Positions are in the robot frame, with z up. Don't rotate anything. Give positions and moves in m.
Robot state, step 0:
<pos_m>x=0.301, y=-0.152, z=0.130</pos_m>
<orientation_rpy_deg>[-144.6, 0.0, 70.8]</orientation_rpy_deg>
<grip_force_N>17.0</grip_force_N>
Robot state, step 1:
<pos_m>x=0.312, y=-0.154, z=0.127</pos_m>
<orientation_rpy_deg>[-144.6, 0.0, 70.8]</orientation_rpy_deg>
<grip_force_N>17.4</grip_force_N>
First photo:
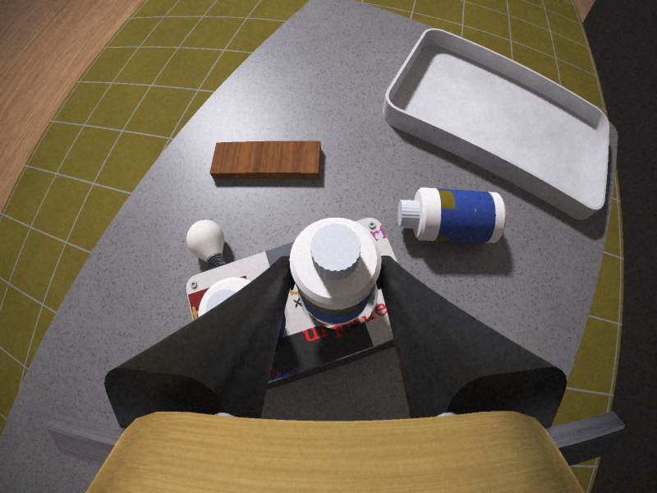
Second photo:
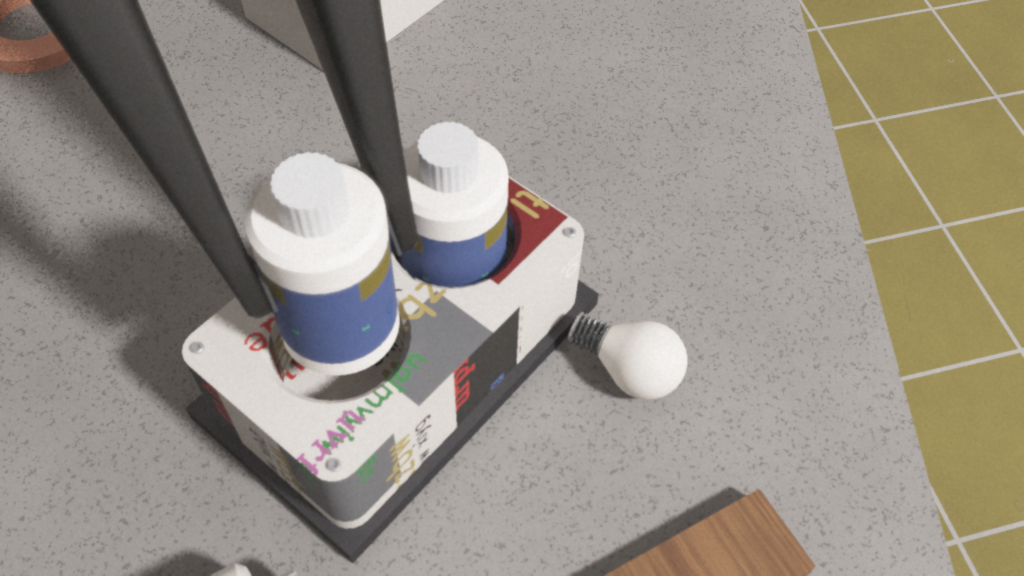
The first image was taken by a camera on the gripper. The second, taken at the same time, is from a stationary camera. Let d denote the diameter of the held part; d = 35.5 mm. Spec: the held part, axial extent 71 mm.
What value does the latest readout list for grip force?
17.4 N
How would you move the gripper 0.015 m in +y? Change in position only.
x=0.000, y=0.015, z=0.000
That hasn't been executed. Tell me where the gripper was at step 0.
x=0.301, y=-0.152, z=0.130
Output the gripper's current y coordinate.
-0.154 m
